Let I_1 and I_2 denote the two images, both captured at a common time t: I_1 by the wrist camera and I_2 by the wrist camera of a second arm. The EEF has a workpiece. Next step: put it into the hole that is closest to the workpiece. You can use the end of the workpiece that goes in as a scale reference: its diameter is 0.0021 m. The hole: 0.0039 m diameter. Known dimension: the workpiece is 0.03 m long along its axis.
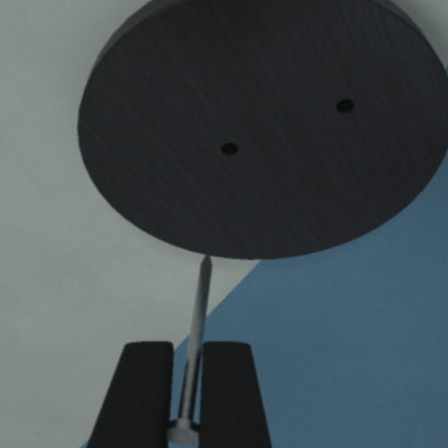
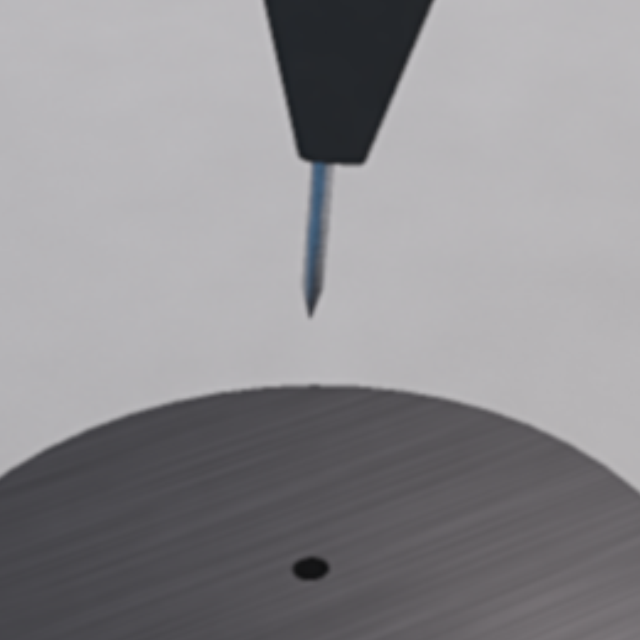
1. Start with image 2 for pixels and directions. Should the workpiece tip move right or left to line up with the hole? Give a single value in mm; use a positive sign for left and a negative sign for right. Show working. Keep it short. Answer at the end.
Tip at (310, 317), hole at (310, 568)
Gap along the axis ≈ 27.0 mm
Pushed straight in, it lands at (320, 541)
Its miss has a component of 11.4 px right
Scale that way ≈ 9.81 px/mm
Offset = 11.4 / 9.81 = 1.2 mm
Answer: 1.2
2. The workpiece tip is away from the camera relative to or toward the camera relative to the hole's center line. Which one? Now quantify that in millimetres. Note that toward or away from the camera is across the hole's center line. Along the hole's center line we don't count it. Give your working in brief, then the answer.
Image 2: tip at (310, 317), hole at (310, 568)
Image 1: tip at (208, 251), hole at (229, 149)
Let g be the gap along the axis, d the offset away from image 2's camera, and s the offset to the right in image 2
s ≈ 1.2 mm
In image 2 it looks 23.3 mm out along the axis: 0.76 g + 0.65 d = 23.3
In image 1 it looks -4.2 mm across the axis (right is positive): -1.0 d + 0.01 s = -4.2
Solving: g = 27.1 mm, d = 4.2 mm
Answer: Away, 4.2 mm
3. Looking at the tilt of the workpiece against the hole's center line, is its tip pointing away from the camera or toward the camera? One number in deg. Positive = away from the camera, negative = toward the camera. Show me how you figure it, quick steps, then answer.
If it were straight, the workpiece would be seen about 58° from end-on
It's seen about 63° from end-on
Its rear end leans 63 - 58 = 5° away from the camera, so its tip points toward the camera
Answer: -5
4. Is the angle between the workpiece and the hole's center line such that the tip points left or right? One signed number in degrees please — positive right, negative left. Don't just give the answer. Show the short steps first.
Tip at (310, 317)
10 mm back along its center line: (318, 218)
If it were straight, that would be at (305, 222)
The difference has a component of 13.1 px right
At about 11.18 px/mm, that's 13.1 / 11.18 = 1.2 mm
Its rear end leans asin(1.2 / 10) = 7° that way, so its tip points left
Answer: -7
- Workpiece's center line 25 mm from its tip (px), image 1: (188, 398)
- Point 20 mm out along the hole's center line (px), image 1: (231, 222)
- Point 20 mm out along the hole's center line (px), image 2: (302, 406)
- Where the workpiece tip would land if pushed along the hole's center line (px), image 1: (210, 145)
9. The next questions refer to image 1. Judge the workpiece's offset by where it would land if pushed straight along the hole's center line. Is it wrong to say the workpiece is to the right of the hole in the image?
Yes
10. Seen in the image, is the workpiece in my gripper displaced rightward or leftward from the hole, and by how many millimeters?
Leftward, 4.3 mm
